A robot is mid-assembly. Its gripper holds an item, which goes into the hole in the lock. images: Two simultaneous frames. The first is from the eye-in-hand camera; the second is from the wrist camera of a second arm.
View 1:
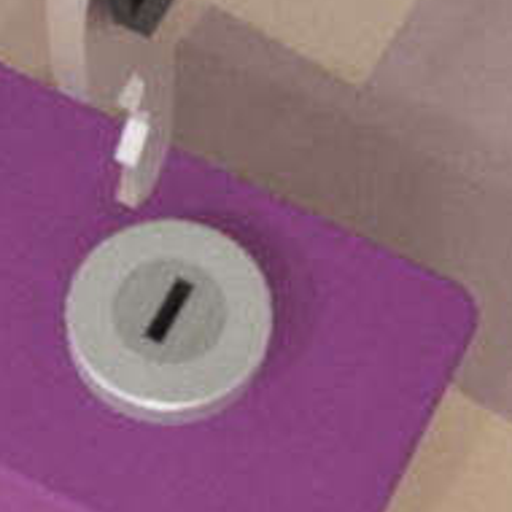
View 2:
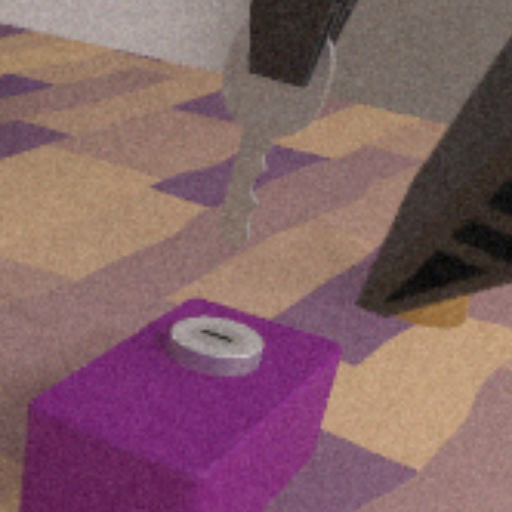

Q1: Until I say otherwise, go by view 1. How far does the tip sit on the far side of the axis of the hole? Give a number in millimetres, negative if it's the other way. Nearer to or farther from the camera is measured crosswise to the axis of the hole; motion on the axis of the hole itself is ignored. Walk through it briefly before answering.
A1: View 1: tip at (144, 182), hole at (169, 310)
View 2: tip at (230, 243), hole at (217, 335)
Let g be the gap along the axis, d the offset away from view 1's camera, and s the offset to the right in view 1
s ≈ -3.5 mm
In view 1 it looks 13.6 mm out along the axis: 0.43 g + 0.9 d + 0.02 s = 13.6
In view 2 it looks 24.4 mm out along the axis: 0.91 g - 0.03 d + 0.4 s = 24.4
Solving: g = 28.4 mm, d = 1.6 mm
=> 1.6
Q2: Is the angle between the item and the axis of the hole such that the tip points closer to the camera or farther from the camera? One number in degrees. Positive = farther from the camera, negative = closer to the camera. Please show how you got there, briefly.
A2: Tip at (144, 182)
20 mm back along its center line: (145, 82)
If it were straight, that would be at (146, 69)
The difference has a component of 12.7 px closer to the camera
At about 9.28 px/mm, that's 12.7 / 9.28 = 1.4 mm
Its rear end leans asin(1.4 / 20) = 4° that way, so its tip points farther from the camera
=> 4
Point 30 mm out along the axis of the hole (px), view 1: (176, 189)
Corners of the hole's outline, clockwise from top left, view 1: (177, 276), (196, 285), (161, 345), (142, 336)
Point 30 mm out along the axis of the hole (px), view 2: (238, 233)
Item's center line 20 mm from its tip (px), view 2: (251, 169)
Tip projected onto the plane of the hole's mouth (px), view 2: (211, 340)
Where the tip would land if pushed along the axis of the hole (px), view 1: (142, 297)
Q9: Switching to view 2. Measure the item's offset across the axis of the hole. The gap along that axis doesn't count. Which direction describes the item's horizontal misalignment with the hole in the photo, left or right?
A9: Left
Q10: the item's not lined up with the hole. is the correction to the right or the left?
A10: to the right
